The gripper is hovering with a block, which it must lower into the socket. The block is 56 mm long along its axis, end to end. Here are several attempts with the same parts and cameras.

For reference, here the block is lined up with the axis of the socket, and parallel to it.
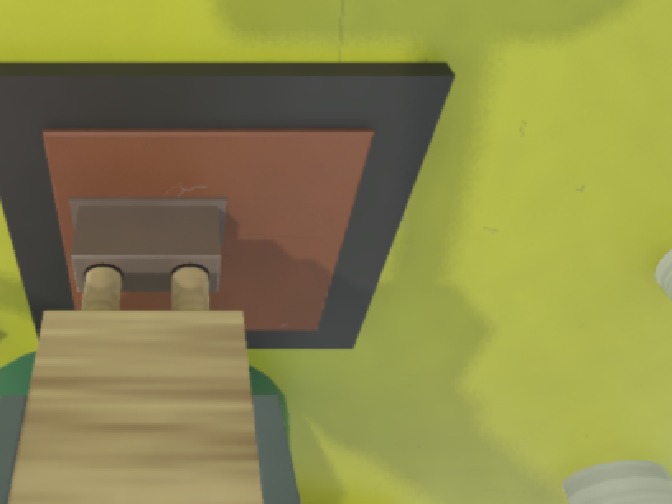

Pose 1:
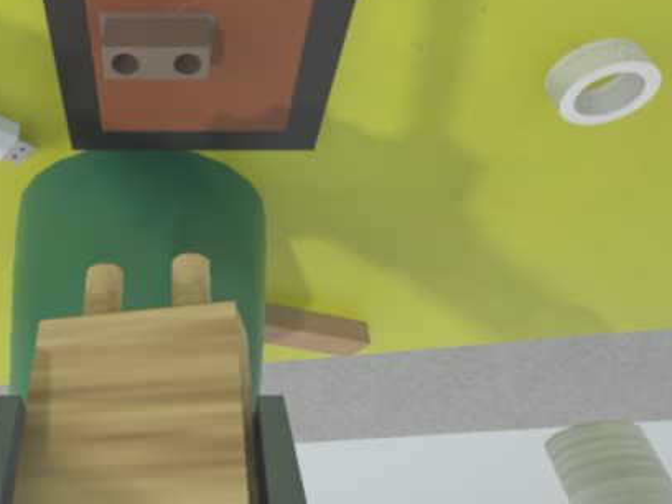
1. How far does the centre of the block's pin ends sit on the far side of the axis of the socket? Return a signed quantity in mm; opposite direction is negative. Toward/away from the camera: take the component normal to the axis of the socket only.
-6
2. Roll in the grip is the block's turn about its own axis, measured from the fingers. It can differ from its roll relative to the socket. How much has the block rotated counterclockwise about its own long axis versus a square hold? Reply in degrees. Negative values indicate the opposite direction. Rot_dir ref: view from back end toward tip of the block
14
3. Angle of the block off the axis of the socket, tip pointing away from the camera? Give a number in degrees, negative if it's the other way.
0
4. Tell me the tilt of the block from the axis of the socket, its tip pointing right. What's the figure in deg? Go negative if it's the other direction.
0
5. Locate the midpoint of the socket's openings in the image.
(156, 64)
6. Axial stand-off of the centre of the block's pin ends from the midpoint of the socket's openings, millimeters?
69 mm

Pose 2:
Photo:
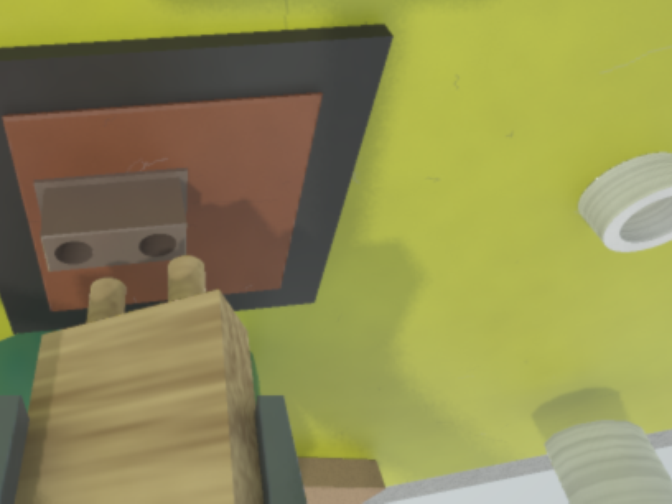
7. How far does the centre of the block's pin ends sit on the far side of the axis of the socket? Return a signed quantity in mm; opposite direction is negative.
1
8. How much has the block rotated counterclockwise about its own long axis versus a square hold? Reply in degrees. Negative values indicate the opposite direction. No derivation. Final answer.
24
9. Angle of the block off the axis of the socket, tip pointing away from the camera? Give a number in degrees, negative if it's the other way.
2
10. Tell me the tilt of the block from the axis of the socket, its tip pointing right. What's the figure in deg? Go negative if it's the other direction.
6
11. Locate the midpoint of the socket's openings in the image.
(116, 249)
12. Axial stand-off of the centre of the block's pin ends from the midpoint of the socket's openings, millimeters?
7 mm

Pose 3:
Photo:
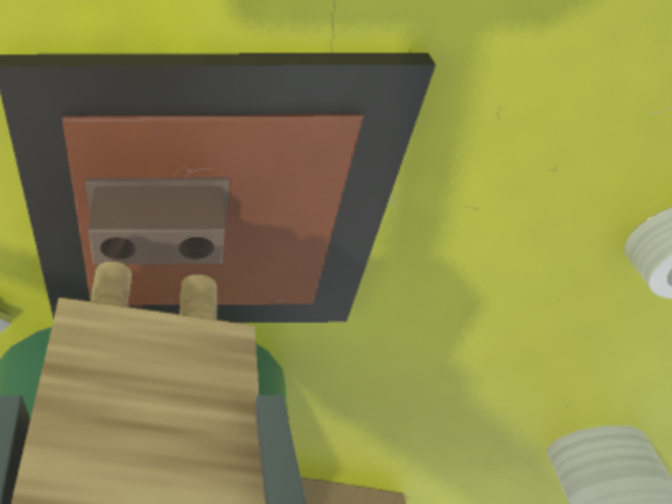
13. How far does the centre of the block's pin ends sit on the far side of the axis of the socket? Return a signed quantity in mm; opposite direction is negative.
-5
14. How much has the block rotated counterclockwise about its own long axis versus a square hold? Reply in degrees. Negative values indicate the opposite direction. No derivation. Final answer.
-10
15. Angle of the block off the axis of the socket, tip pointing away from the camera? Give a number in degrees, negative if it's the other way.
1
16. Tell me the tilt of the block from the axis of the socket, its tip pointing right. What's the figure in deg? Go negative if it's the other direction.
3
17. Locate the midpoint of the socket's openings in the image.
(157, 248)
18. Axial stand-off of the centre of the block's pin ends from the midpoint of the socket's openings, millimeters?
12 mm

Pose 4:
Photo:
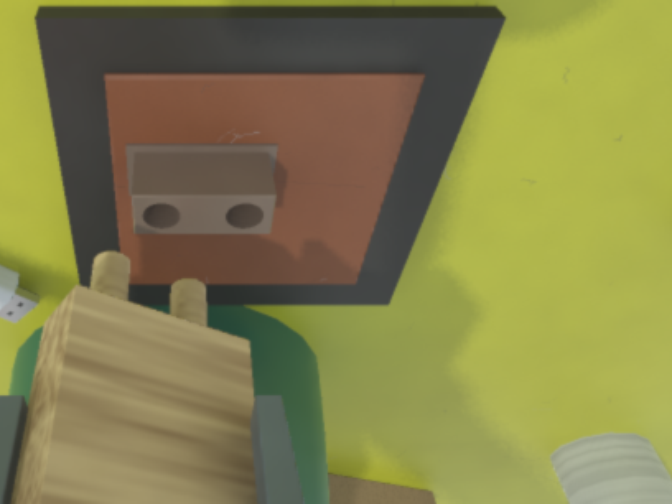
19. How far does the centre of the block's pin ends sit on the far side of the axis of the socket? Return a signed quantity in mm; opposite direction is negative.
6
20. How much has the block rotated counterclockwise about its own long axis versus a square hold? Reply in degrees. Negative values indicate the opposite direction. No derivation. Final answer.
-30
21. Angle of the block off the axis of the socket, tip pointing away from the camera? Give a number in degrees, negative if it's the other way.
-1
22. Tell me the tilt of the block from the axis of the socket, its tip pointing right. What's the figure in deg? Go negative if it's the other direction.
1
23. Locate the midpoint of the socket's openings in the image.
(203, 216)
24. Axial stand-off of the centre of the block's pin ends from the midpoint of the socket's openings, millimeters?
11 mm
